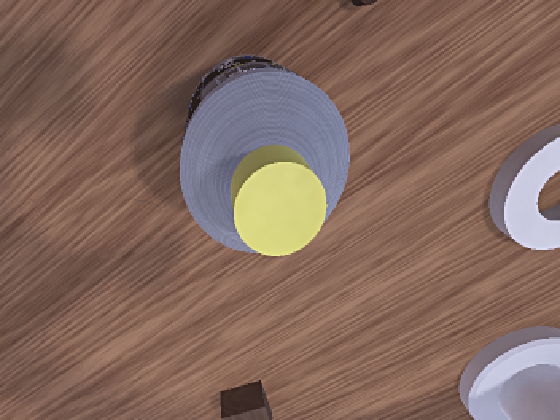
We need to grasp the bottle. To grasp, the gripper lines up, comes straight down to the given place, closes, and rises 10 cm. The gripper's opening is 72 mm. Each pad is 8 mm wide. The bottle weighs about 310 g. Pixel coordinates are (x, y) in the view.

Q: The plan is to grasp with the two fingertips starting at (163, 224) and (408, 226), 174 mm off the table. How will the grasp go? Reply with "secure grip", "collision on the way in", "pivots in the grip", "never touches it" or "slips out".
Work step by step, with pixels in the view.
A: Way in: clear.
Between the pads: nothing. They close 7 mm short of it.
Answer: never touches it
